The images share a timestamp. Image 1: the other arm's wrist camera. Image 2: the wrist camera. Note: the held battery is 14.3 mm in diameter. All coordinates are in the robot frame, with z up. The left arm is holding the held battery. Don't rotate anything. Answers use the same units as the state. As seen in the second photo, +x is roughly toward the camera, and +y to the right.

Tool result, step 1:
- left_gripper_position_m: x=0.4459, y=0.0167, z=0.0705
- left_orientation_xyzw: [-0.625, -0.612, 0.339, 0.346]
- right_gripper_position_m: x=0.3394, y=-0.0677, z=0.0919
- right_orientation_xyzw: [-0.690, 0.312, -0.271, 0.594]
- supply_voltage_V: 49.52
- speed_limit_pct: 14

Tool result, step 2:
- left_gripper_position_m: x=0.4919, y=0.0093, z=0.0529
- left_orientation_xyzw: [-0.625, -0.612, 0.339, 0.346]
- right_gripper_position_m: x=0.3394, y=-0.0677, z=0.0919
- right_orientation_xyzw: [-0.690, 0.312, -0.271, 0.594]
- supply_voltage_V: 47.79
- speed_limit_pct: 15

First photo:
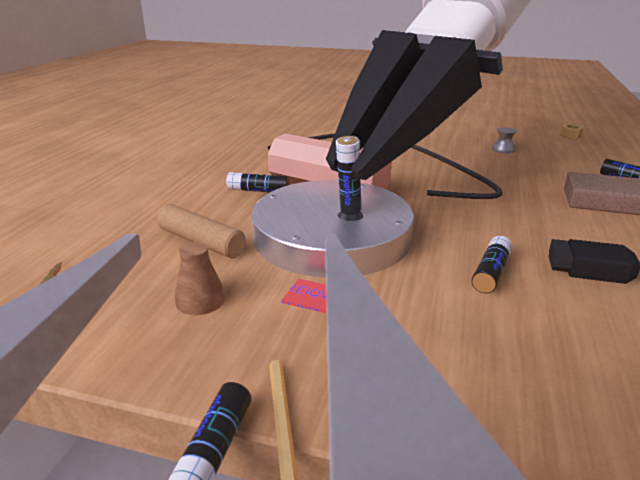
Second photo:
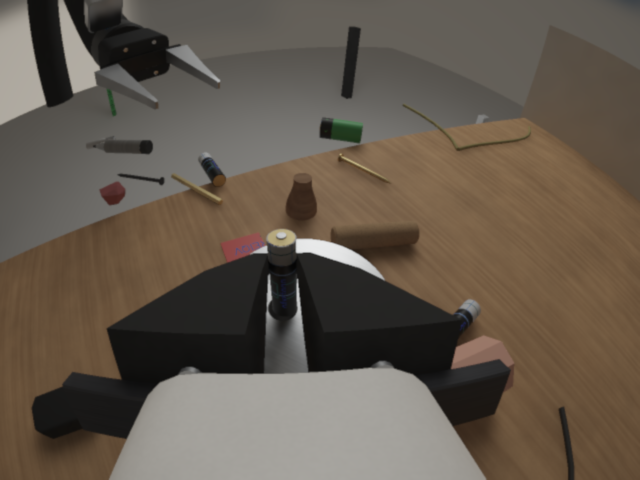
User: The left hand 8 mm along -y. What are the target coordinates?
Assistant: x=0.4919, y=0.0013, z=0.0529
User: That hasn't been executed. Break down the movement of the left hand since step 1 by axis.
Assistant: x=0.0460, y=-0.0074, z=-0.0176
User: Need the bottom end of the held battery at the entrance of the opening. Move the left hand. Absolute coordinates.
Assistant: x=0.4902, y=0.0081, z=0.0497
